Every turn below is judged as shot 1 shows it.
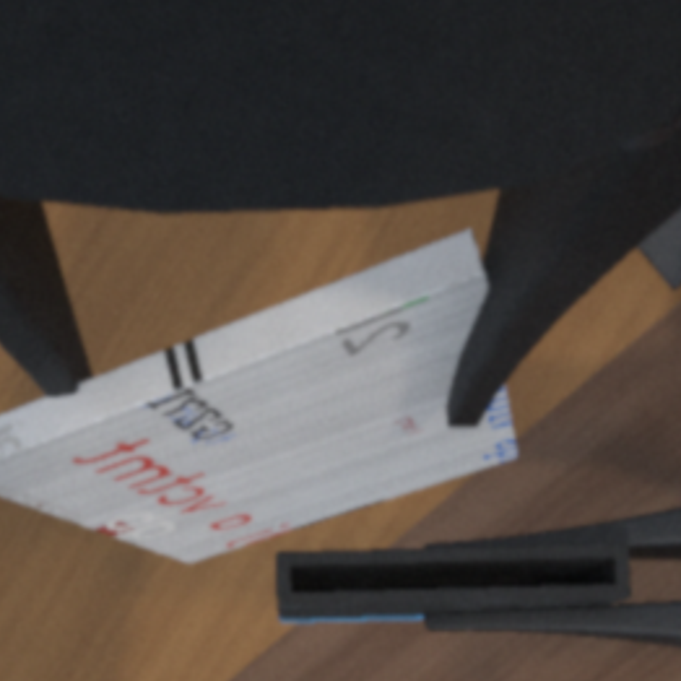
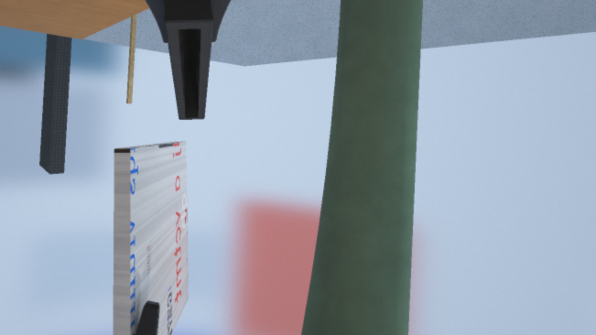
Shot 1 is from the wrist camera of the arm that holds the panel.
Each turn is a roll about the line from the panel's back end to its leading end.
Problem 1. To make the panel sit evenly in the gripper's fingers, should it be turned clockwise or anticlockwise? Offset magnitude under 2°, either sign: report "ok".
clockwise
